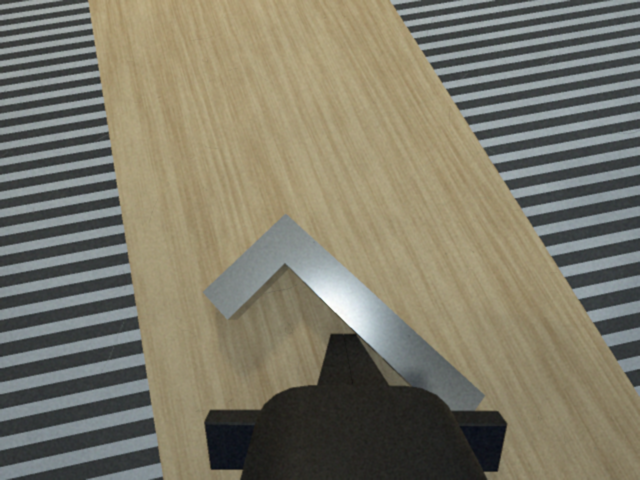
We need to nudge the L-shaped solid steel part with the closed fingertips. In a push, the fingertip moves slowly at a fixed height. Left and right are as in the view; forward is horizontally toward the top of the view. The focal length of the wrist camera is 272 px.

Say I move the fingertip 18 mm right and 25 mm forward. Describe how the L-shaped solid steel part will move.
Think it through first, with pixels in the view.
The push goes from (342, 347) to (373, 300).
In the view, it goes mostly up.
The center of mass is at (333, 303).
The push's line passes right of the center of mass.
Pushing up, right of the center of mass, turns it counterclockwise.
Answer: It slides, and turns counterclockwise by about 25° (seen from above).

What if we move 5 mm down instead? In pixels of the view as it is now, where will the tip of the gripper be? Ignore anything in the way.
(342, 346)

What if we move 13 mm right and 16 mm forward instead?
(364, 316)
